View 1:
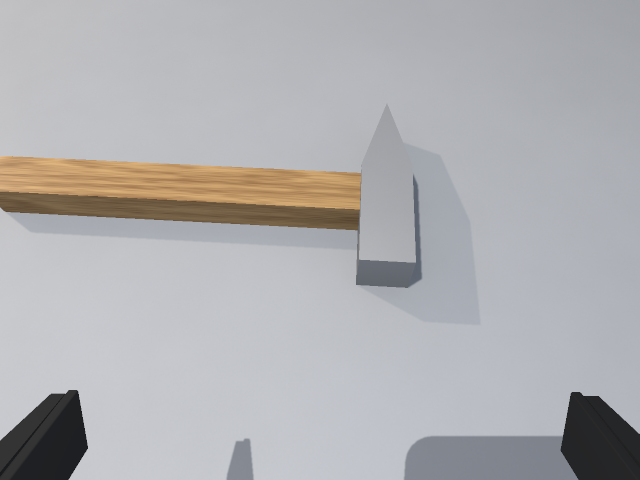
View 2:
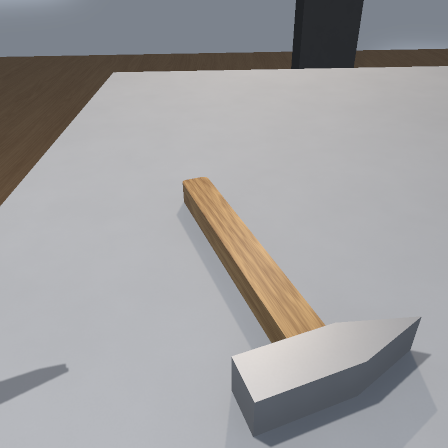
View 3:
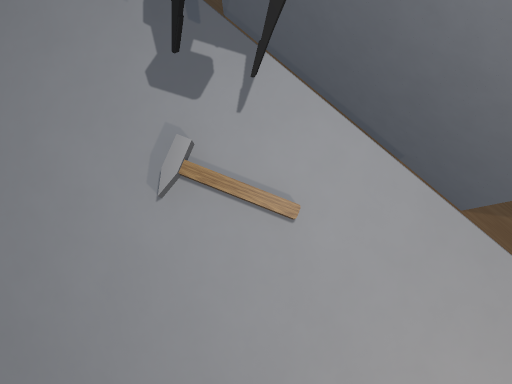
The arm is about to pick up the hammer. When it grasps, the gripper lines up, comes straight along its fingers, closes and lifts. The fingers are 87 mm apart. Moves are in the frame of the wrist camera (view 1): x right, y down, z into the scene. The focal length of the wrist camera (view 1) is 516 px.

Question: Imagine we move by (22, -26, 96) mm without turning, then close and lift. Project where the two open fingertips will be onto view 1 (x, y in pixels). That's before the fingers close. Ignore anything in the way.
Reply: (263, 257) and (499, 258)

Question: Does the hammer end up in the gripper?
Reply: No.
